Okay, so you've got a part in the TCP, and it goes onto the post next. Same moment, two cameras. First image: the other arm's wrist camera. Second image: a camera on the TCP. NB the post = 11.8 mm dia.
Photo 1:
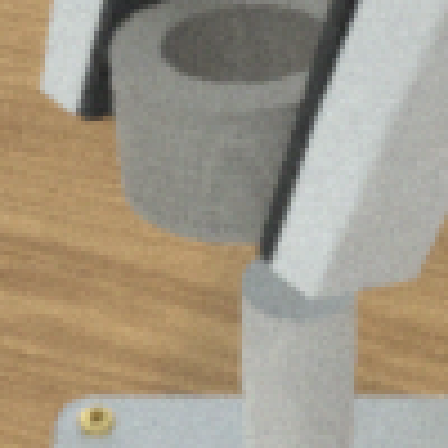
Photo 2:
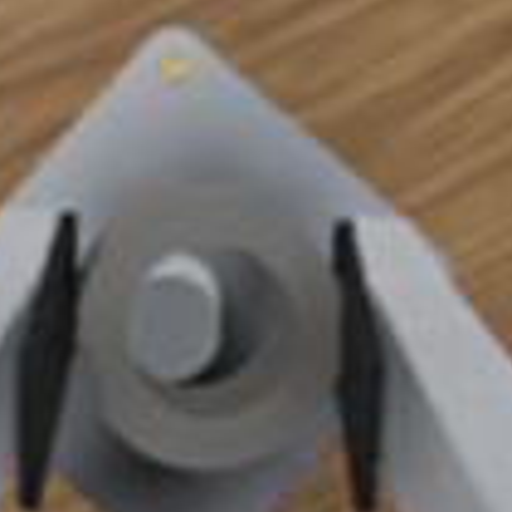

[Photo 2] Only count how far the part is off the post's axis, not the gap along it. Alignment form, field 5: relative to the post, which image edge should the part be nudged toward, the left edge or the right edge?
Left edge

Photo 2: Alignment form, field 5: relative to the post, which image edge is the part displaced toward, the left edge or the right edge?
Right edge

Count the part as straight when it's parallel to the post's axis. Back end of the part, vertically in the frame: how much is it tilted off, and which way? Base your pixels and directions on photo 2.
4°, down

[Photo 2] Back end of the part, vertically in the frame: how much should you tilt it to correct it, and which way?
4°, up

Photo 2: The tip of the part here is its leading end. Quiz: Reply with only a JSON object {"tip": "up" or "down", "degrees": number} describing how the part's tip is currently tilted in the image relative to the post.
{"tip": "up", "degrees": 4}

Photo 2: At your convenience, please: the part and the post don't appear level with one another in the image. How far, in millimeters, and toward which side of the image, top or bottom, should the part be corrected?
Toward the bottom, 3.4 mm

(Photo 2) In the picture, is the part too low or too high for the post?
It's too high in the picture.

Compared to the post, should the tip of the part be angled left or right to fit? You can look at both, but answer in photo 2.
Right.
